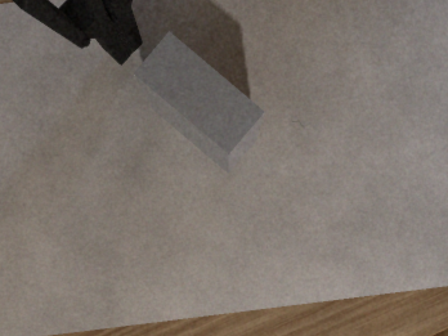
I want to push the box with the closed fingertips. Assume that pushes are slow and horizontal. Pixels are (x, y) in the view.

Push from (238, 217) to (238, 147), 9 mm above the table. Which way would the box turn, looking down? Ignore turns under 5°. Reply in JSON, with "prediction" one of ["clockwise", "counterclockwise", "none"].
{"prediction": "counterclockwise"}
